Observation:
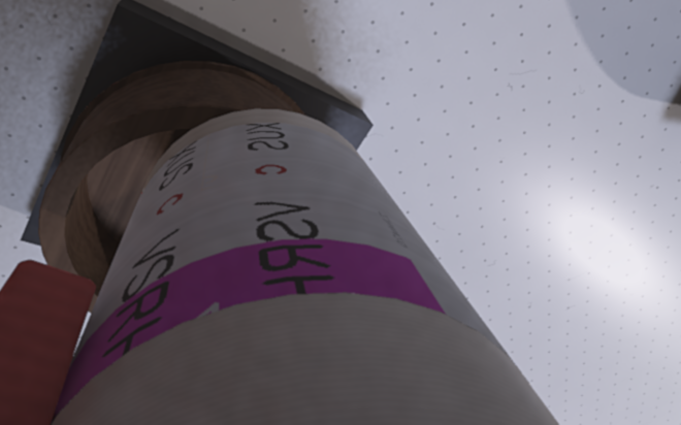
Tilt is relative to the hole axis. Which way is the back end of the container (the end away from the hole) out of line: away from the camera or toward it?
Toward it
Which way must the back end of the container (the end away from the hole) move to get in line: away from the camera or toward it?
Away from the camera
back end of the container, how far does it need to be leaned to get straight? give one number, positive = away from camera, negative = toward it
+9°
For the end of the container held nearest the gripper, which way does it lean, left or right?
left
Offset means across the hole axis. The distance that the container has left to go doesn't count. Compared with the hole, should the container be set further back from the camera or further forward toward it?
Further back
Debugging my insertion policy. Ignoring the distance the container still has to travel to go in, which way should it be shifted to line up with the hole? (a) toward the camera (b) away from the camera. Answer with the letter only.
b
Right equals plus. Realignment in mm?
-18.8 mm
